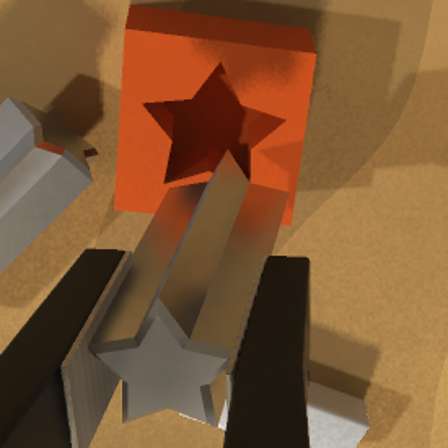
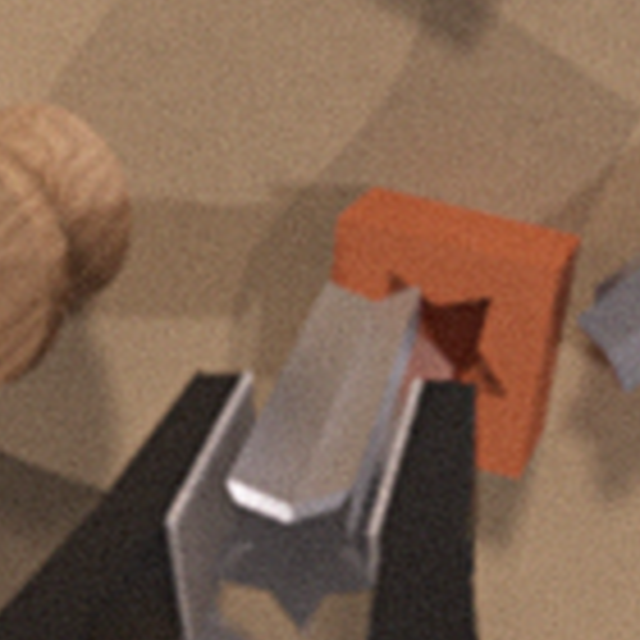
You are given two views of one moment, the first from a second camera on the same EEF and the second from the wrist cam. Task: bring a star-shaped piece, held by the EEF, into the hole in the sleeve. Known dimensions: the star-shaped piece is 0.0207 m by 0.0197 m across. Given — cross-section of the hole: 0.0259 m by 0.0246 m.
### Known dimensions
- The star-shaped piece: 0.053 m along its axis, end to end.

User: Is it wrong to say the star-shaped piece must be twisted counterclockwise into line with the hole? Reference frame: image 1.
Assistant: Yes
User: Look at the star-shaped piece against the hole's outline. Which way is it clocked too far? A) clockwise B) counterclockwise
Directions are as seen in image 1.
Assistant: B
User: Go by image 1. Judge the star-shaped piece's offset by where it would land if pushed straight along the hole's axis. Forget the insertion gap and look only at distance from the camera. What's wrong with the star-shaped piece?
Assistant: Too far from the camera.
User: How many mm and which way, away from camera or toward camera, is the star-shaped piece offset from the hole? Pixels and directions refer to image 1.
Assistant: 7.6 mm away from the camera.
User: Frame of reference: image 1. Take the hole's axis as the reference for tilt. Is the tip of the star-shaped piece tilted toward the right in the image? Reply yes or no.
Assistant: yes
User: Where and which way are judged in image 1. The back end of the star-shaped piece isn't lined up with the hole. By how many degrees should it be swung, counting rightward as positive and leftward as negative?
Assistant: +11°
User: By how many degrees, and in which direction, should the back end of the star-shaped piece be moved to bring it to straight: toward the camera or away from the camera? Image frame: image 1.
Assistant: 2°, away from the camera
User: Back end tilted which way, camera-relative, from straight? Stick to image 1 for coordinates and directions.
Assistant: Toward the camera.
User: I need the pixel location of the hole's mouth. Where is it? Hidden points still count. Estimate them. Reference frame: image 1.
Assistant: (213, 133)
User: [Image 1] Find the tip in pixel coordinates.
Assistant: (231, 205)
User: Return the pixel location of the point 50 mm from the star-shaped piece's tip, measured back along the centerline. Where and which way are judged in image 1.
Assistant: (168, 360)
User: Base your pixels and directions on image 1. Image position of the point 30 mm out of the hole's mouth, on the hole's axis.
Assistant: (215, 204)
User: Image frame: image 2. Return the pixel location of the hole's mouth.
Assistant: (429, 350)
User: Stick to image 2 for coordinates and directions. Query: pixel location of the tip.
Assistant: (377, 339)
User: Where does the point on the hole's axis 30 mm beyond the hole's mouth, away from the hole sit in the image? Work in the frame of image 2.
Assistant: (357, 442)
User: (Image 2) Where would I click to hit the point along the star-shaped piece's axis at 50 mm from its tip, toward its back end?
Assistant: (301, 543)
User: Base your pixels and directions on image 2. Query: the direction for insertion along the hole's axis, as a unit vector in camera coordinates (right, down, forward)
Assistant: [0.21, -0.43, 0.88]
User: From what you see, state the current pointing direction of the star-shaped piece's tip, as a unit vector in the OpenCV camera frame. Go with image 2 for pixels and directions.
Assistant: [0.02, -0.47, 0.88]
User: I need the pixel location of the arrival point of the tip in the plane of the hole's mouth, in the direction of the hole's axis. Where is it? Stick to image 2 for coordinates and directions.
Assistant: (412, 301)
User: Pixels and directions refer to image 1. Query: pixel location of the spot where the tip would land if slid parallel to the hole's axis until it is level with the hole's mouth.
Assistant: (229, 171)
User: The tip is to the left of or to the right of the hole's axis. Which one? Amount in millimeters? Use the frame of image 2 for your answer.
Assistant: Left, 2.3 mm
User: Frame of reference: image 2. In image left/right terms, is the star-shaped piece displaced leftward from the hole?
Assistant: Yes
